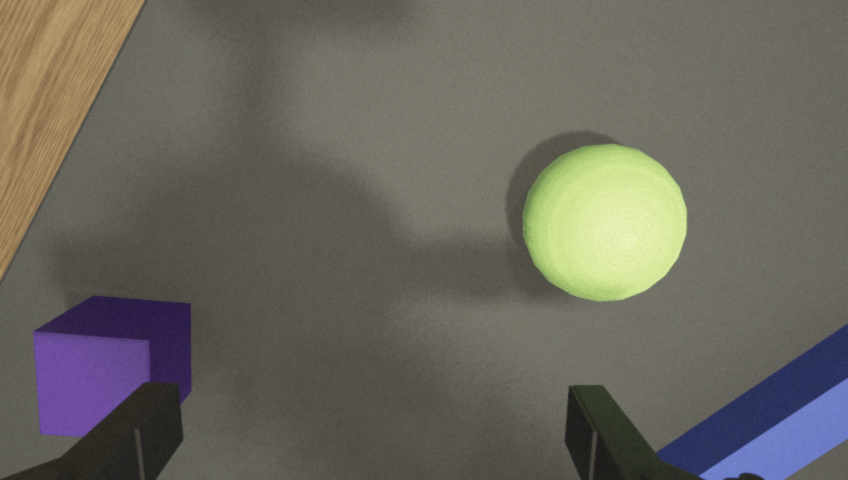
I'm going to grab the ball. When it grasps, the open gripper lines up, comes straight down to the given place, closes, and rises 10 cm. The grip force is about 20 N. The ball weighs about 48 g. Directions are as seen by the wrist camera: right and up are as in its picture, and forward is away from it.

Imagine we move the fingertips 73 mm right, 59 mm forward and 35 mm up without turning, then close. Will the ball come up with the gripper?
Yes.

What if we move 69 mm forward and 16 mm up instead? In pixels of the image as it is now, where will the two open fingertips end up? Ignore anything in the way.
(261, 309) and (519, 311)

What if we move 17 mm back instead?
(147, 435) and (586, 437)

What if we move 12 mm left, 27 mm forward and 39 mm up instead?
(180, 246) and (503, 249)
